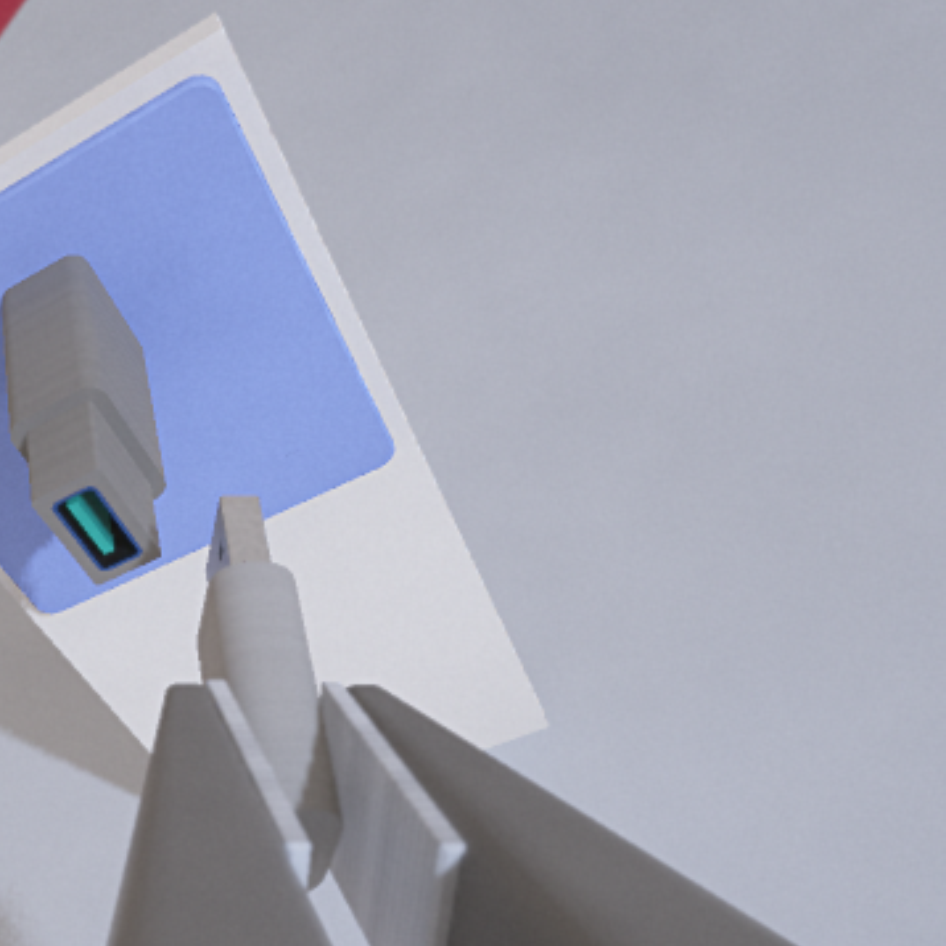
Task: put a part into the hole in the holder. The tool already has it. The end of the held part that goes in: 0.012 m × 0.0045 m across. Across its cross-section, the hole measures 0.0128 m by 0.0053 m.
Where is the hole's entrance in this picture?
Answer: (97, 530)
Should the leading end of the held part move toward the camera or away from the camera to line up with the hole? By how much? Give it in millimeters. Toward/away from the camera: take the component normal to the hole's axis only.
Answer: Away, 4.6 mm
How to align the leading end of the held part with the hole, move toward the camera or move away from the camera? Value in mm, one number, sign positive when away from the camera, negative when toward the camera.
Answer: 4.6
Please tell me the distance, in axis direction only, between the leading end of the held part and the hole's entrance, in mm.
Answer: 9.7 mm
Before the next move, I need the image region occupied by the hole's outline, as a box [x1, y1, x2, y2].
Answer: [54, 487, 140, 569]
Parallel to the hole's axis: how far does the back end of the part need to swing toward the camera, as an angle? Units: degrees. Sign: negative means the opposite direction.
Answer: 1
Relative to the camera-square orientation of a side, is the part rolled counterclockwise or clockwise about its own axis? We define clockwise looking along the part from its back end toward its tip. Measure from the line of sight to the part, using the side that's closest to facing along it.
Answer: Clockwise
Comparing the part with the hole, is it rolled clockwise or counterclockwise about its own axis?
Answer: Clockwise
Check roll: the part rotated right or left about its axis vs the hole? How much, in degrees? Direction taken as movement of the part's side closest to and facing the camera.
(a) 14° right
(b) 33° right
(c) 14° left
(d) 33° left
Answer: b
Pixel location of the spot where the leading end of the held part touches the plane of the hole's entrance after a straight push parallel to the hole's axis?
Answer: (219, 478)
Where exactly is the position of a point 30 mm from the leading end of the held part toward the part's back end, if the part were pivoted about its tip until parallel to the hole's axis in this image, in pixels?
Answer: (273, 735)
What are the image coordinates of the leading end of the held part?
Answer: (231, 533)
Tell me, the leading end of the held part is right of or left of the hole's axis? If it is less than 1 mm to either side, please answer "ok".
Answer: Right
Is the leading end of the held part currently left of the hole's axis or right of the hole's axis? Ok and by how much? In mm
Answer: Right, 15.5 mm
